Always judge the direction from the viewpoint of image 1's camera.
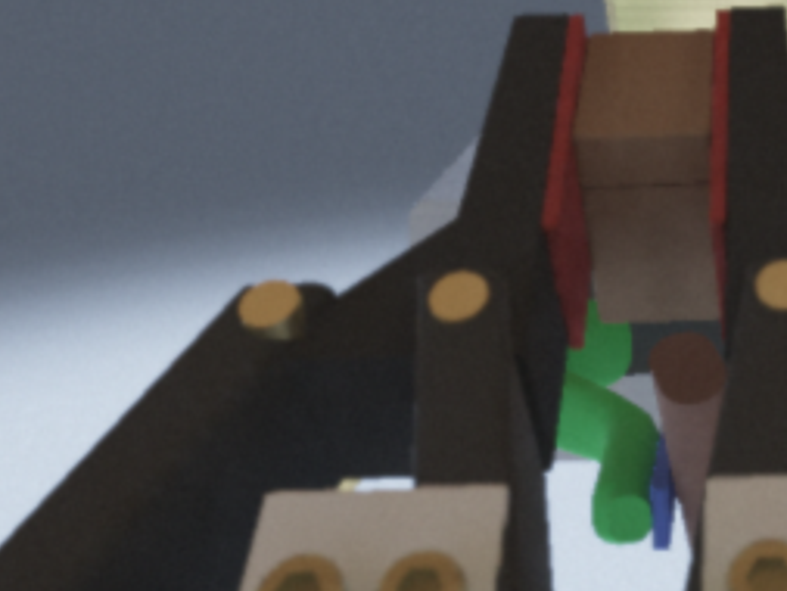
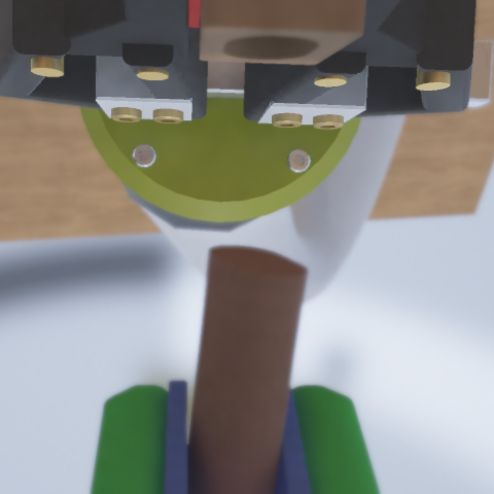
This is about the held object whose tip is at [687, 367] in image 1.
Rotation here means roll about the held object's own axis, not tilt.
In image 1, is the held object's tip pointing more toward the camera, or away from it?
Toward
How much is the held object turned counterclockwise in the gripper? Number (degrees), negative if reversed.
+22.3
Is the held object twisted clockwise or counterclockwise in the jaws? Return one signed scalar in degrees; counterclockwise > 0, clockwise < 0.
+22.3
